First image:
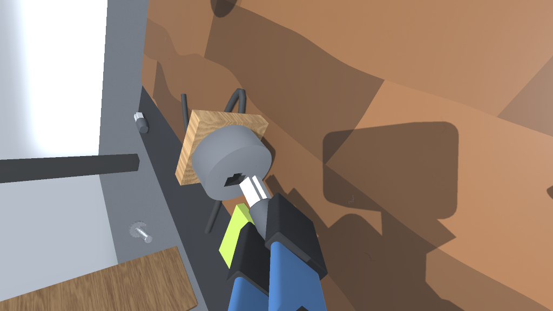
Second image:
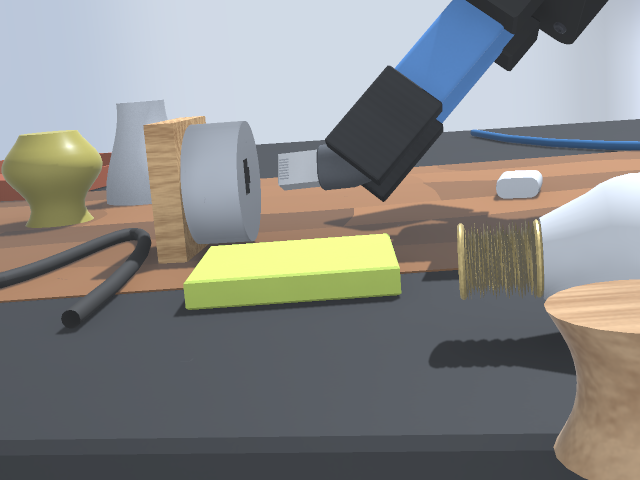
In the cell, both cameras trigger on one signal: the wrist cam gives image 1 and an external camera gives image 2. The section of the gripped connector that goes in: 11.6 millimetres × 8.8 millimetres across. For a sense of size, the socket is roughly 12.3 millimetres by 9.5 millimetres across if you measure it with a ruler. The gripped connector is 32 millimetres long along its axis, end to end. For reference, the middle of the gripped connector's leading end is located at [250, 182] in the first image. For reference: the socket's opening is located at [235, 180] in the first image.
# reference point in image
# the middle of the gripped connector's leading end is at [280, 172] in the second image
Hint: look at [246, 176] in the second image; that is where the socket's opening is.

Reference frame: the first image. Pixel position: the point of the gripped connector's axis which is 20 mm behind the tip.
[266, 214]
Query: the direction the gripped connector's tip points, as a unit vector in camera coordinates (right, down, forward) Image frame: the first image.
[-0.46, -0.73, 0.51]
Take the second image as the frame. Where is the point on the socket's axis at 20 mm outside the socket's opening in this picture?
[303, 172]
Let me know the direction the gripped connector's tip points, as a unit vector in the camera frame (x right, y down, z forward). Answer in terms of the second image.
[-0.96, 0.09, 0.25]
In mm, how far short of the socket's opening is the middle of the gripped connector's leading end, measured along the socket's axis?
10.6 mm
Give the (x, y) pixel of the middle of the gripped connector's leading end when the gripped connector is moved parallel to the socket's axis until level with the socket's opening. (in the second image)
[251, 174]
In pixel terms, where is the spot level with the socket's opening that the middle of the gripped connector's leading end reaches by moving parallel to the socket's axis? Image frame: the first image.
[240, 168]
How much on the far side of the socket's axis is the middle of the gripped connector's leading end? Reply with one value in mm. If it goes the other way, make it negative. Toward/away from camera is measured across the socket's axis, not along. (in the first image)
-6.6
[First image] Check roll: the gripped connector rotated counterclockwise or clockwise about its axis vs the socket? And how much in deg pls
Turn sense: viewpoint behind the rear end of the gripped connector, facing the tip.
Clockwise, 24°
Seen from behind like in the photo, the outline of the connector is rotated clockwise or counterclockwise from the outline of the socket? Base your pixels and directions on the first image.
clockwise
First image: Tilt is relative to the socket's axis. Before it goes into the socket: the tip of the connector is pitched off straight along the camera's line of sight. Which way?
Toward the lens
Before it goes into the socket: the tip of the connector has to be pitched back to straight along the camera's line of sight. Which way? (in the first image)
Away from the lens
